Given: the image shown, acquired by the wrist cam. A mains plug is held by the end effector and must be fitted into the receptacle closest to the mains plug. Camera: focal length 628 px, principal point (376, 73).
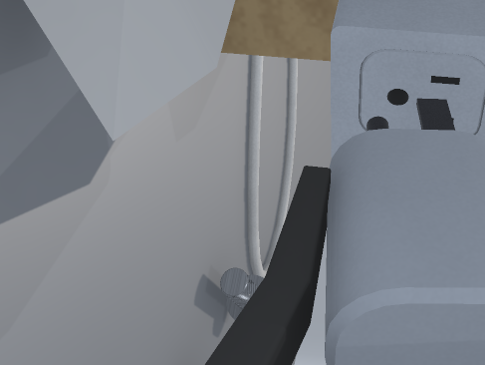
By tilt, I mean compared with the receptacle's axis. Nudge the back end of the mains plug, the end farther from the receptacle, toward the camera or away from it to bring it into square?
Away from it
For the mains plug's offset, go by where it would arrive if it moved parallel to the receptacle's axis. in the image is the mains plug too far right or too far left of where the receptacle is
too far left
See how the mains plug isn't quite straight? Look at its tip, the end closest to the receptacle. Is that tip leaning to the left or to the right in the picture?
Left
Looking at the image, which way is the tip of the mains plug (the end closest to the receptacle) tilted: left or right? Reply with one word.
left
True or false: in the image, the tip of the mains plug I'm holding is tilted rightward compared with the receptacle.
False
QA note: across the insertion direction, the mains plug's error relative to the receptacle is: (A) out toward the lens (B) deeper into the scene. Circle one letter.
A
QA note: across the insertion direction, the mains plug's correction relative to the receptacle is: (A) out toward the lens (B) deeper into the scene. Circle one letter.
B
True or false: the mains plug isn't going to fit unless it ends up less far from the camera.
False
